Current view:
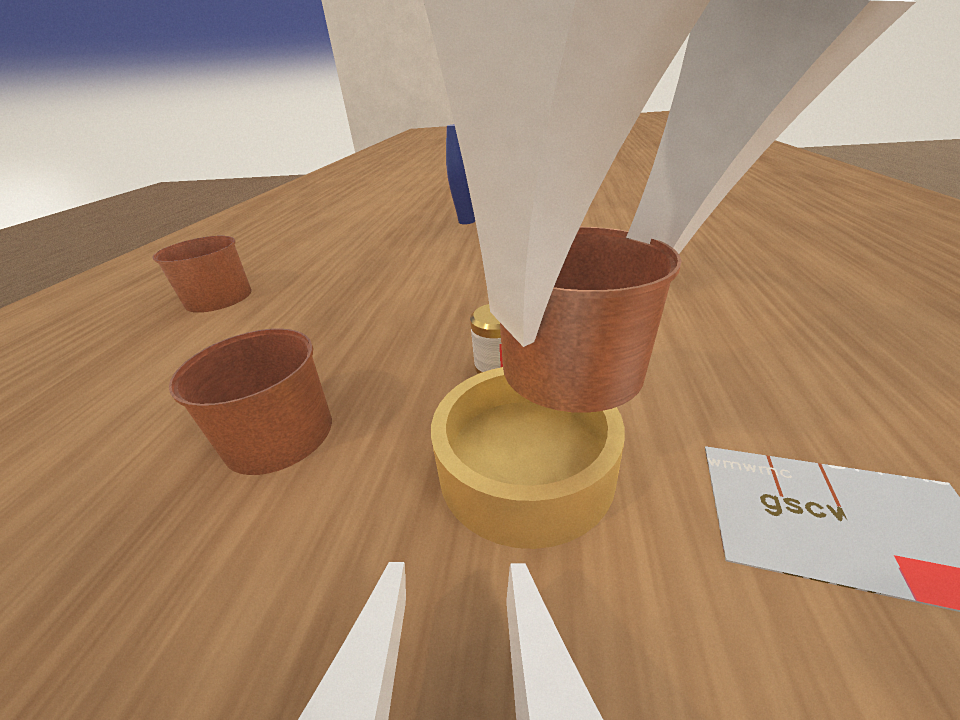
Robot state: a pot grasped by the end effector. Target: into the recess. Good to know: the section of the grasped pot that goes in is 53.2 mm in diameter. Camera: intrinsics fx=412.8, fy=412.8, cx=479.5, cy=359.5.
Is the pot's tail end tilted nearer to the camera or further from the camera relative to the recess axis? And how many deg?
1 degree further

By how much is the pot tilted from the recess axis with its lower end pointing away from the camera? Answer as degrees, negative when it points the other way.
-1

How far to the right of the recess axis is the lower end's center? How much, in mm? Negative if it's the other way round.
+17.6

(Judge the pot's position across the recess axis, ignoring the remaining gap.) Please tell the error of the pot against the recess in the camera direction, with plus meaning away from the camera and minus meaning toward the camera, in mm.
+9.2 mm

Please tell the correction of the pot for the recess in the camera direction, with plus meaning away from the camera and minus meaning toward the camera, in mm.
-9.2 mm
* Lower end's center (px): (571, 367)
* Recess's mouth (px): (525, 420)
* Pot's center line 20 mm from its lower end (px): (575, 321)
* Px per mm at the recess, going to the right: 2.5
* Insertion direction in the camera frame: [0.07, 0.82, 0.57]
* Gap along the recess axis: 20.5 mm
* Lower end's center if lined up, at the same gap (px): (524, 380)
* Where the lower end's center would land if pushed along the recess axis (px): (569, 407)
